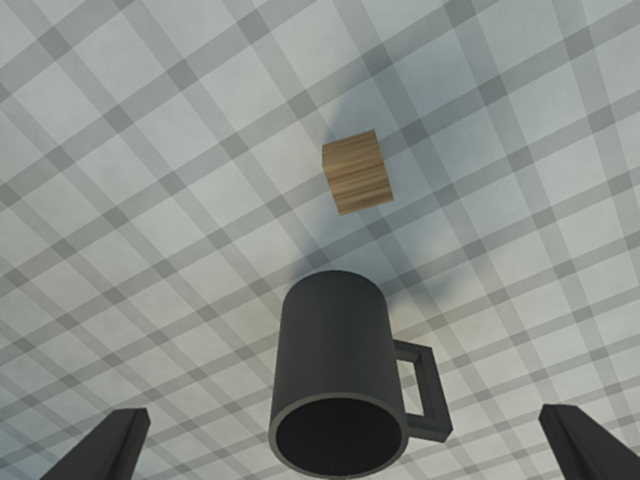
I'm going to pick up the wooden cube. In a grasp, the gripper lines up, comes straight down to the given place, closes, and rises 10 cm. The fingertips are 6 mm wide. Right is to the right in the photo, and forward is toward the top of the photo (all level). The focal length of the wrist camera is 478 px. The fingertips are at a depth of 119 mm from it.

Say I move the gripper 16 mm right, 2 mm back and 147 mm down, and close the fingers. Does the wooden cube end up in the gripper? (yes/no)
yes

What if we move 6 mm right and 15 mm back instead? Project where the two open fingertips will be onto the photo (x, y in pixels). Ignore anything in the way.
(181, 449) and (547, 446)

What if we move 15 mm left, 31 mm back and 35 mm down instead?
(152, 387) and (433, 384)
